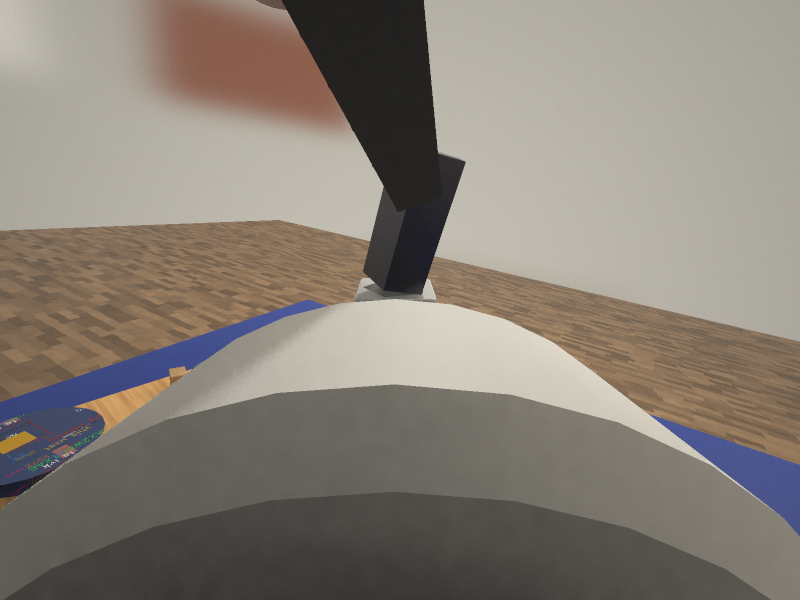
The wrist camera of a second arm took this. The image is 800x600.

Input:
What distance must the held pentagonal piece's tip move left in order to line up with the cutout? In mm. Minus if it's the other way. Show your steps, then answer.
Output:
Tip at (395, 280), cutout at (395, 287)
Gap along the axis ≈ 3.7 mm
Pushed straight in, it lands at (394, 289)
Its miss has a component of 0.7 px left
Scale that way ≈ 2.5 px/mm
Offset = 0.7 / 2.5 = 0.3 mm
Answer: -0.3

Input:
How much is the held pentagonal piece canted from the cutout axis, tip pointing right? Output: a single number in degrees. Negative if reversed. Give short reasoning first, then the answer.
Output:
Tip at (395, 280)
20 mm back along its center line: (409, 231)
If it were straight, that would be at (395, 228)
The difference has a component of 13.5 px right
At about 2.69 px/mm, that's 13.5 / 2.69 = 5.0 mm
Its tail end leans asin(5.0 / 20) = 14° that way, so its tip points left
Answer: -14

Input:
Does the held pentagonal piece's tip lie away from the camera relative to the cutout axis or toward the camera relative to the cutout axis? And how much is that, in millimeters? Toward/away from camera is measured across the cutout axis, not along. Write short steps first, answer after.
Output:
Tip at (395, 280), cutout at (395, 287)
Gap along the axis ≈ 3.7 mm
Pushed straight in, it lands at (394, 289)
Its miss has a component of 1.6 px toward the camera
Scale that way ≈ 0.73 px/mm
Offset = 1.6 / 0.73 = 2.2 mm
Answer: toward, 2.2 mm

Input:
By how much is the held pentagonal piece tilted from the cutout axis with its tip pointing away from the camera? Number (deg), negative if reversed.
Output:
+7
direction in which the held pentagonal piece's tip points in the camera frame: [-0.27, 0.87, 0.42]
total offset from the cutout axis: 2.2 mm
